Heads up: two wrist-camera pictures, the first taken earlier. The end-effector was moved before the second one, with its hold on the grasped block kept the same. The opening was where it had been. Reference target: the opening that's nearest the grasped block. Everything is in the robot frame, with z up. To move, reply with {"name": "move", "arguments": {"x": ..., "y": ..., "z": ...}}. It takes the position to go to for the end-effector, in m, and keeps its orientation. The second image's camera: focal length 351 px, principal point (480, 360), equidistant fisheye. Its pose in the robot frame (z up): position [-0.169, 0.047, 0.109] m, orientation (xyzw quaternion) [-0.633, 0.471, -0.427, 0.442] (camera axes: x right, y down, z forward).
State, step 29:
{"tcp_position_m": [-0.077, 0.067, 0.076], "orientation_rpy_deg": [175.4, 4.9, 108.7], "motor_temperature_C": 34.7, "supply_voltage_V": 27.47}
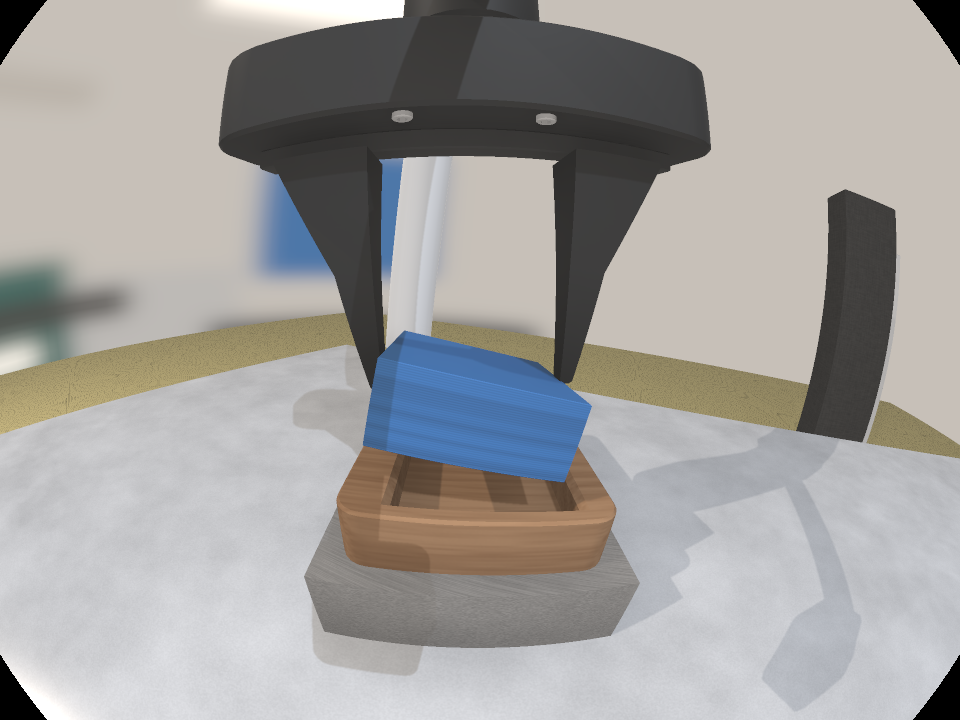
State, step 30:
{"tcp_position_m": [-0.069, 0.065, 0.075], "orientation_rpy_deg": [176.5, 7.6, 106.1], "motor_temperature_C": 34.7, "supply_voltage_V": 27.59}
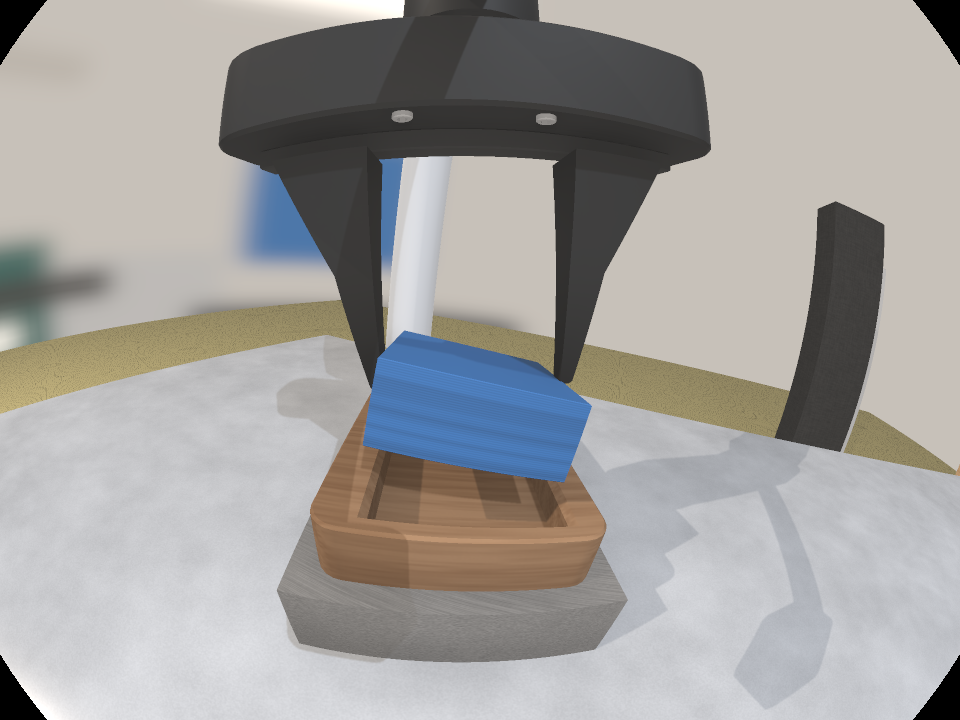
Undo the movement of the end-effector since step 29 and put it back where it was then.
{"name": "move", "arguments": {"x": -0.077, "y": 0.067, "z": 0.076}}
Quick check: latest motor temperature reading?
34.7 C
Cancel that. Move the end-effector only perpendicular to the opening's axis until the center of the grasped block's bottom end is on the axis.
{"name": "move", "arguments": {"x": -0.073, "y": 0.062, "z": 0.075}}
